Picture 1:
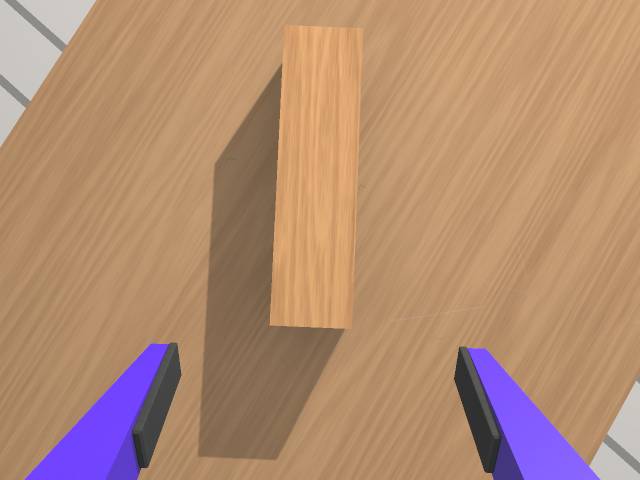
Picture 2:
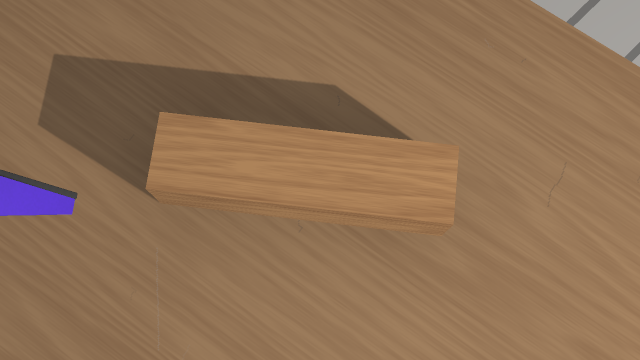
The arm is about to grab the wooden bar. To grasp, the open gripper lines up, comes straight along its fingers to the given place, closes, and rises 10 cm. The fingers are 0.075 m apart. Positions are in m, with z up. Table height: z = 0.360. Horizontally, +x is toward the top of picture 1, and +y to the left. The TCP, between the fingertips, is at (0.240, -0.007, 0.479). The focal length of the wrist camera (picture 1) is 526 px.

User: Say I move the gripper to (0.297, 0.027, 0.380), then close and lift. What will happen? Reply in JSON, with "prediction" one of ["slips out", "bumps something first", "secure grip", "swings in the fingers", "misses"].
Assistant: {"prediction": "bumps something first"}
